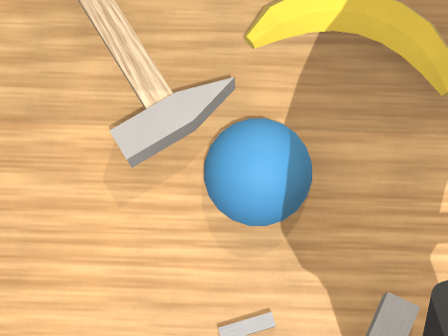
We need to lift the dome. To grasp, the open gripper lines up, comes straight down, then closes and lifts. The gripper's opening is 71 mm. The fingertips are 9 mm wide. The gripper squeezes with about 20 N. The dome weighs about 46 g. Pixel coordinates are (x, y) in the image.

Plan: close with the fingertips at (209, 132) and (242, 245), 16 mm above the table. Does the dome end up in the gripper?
No.
